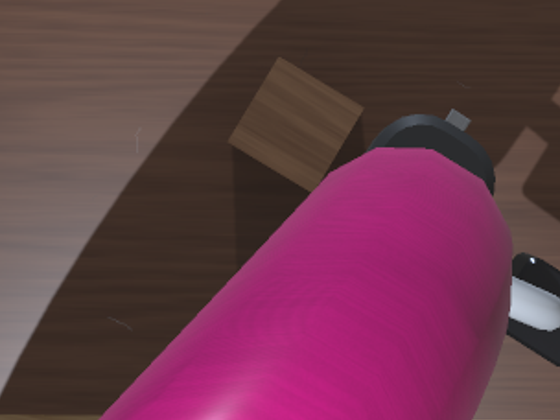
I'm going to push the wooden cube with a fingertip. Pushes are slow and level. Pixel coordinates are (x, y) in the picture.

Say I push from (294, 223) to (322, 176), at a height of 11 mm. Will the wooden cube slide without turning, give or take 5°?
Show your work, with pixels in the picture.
In the picture, it goes mostly up.
The center of mass is at (296, 126).
The push's line passes right of the center of mass.
Pushing up, right of the center of mass, turns it counterclockwise.
Answer: No
